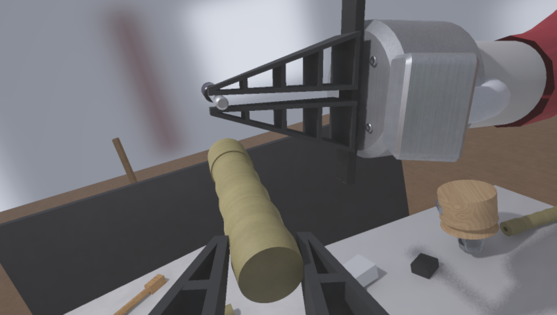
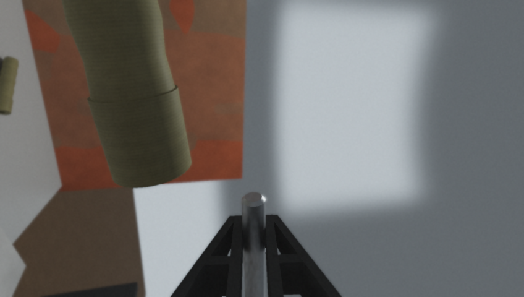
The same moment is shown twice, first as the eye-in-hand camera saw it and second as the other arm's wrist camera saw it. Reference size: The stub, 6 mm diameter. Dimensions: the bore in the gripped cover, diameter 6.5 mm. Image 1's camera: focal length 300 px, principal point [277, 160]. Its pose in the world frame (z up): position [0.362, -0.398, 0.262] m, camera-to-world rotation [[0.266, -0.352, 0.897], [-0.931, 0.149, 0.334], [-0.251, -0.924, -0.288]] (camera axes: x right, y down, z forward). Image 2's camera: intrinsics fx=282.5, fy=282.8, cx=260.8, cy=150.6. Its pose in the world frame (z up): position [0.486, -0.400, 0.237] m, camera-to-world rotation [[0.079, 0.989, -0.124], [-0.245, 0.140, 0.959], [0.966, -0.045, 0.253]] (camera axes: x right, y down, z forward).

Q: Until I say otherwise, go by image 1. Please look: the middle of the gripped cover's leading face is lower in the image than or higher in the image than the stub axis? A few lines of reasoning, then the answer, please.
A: Leading end at [227, 156], stub at [222, 103]
Gap along the axis ≈ 7.9 mm
Pushed straight on, it lands at [225, 152]
Its miss has a component of 48.6 px toward the bottom of the picture
Scale that way ≈ 2.09 px/mm
Offset = 48.6 / 2.09 = 23.3 mm
Answer: Lower

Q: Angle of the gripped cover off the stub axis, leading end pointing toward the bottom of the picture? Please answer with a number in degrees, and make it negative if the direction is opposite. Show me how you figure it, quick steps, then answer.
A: Leading end at [227, 156]
50 mm back along its center line: [247, 209]
If it were straight, that would be at [246, 200]
The difference has a component of 9.0 px toward the bottom of the picture
At about 2.96 px/mm, that's 9.0 / 2.96 = 3.0 mm
Its tail end leans asin(3.0 / 50) = 3° that way, so its leading end points toward the top of the picture
Answer: -3

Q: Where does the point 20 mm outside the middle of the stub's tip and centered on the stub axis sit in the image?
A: [227, 108]

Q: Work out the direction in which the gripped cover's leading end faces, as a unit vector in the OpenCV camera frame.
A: [-0.27, -0.34, 0.90]

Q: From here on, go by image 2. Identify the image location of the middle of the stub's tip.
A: [253, 196]

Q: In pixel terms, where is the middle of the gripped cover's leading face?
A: [153, 169]

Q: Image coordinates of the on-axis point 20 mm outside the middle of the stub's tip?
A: [252, 119]

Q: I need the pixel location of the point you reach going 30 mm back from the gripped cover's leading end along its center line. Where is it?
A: [119, 30]

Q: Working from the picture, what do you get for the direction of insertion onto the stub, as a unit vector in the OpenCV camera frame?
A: [0.00, 0.91, 0.41]

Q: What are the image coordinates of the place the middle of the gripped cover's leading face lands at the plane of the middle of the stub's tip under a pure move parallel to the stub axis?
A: [158, 197]
